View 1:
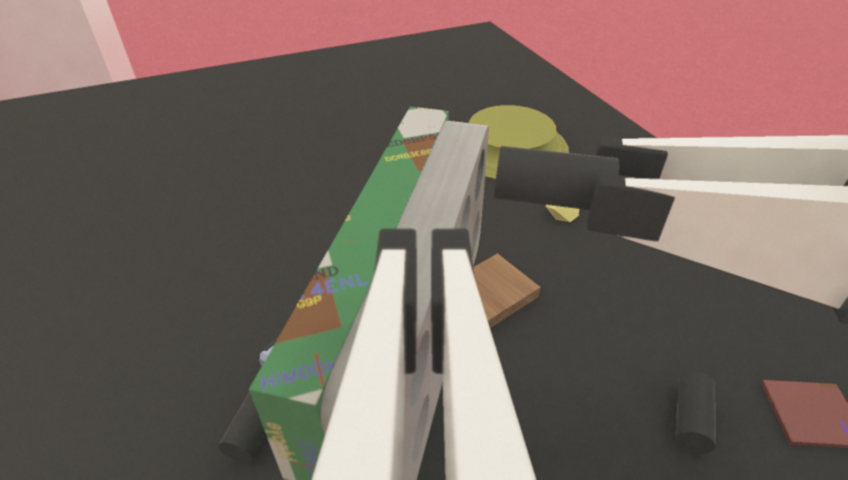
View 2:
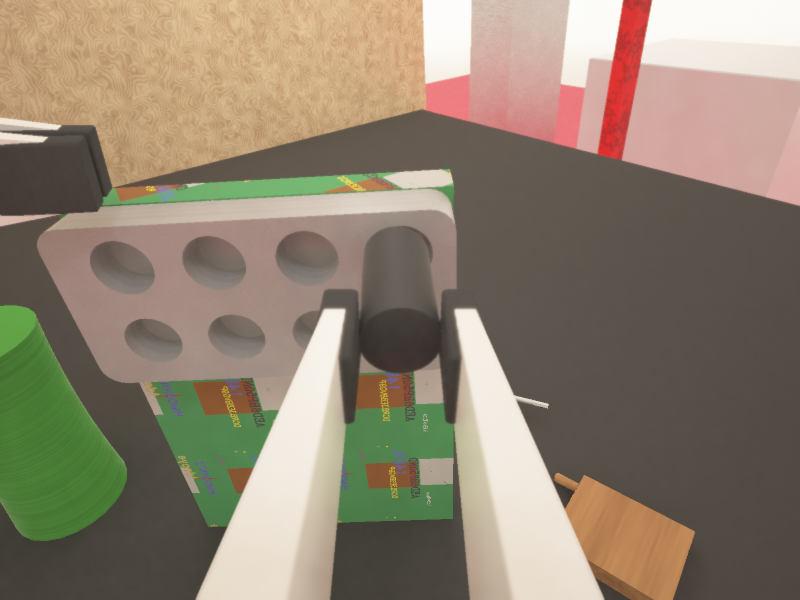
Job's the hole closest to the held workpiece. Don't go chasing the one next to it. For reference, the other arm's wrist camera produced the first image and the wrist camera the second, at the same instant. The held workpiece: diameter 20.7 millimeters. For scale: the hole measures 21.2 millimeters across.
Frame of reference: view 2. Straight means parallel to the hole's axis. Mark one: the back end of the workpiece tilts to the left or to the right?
right

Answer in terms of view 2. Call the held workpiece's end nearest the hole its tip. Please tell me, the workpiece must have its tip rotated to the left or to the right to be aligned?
To the right.

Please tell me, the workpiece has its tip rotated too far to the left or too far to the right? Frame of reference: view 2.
Too far to the left.

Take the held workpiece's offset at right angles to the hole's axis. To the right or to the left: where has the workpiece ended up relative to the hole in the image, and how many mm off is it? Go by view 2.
To the left, 2 mm

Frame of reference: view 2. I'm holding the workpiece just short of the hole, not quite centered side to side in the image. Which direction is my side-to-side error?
Leftward.

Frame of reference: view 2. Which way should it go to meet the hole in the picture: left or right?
Right

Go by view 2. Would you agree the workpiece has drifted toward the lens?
Yes
